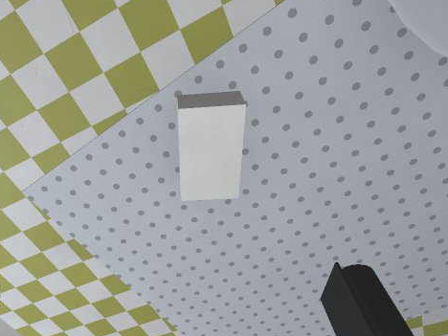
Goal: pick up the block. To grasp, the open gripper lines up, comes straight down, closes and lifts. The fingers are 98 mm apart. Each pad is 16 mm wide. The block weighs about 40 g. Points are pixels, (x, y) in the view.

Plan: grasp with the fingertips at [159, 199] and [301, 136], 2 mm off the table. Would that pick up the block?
Yes
